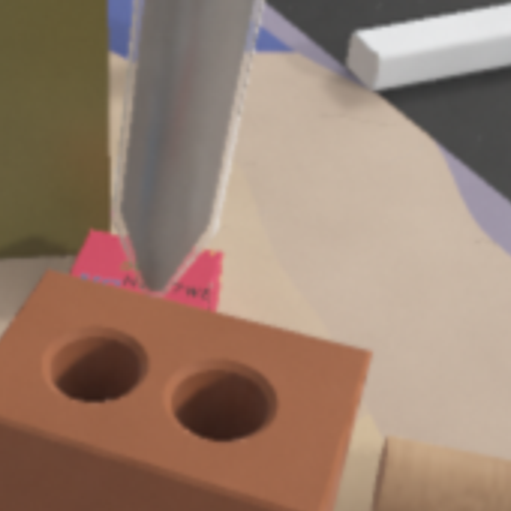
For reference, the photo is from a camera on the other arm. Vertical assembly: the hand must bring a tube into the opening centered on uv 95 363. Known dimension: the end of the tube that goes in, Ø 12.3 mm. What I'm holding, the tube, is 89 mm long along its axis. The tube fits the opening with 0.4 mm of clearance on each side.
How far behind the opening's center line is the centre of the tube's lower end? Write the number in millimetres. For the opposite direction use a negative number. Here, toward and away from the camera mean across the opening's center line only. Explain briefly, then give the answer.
Tip at (153, 289), opening at (95, 363)
Gap along the axis ≈ 19.1 mm
Pushed straight in, it lands at (150, 394)
Its miss has a component of 31.0 px toward the viewer
Scale that way ≈ 5.24 px/mm
Offset = 31.0 / 5.24 = 5.9 mm
Final answer: -5.9
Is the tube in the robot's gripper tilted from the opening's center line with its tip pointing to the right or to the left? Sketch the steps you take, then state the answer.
Tip at (153, 289)
30 mm back along its center line: (187, 69)
If it were straight, that would be at (159, 68)
The difference has a component of 28.0 px to the right
At about 9.93 px/mm, that's 28.0 / 9.93 = 2.8 mm
Its top leans asin(2.8 / 30) = 5° that way, so its tip points to the left
Final answer: Left
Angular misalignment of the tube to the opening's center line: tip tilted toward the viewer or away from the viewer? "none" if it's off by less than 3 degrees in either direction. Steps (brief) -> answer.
If it were straight, the tube would be seen about 49° from end-on
It's seen about 49° from end-on
Its top leans 49 - 49 = 0°
Final answer: none
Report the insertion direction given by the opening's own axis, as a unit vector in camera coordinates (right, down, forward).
[0.06, 0.73, 0.69]
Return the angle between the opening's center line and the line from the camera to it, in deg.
44
